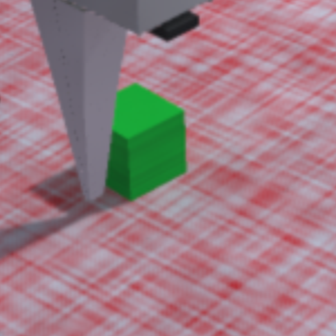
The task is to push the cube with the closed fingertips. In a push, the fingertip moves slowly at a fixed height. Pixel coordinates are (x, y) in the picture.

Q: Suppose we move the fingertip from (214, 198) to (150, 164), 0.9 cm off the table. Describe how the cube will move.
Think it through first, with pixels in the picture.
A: In the picture, it goes mostly left.
The center of mass is at (133, 141). Projected to the push's height, it's at (134, 156).
The push's line passes through the center of mass.
Pushing left, through the center of mass, slides it with almost no turn.
Answer: It slides along with almost no turn.
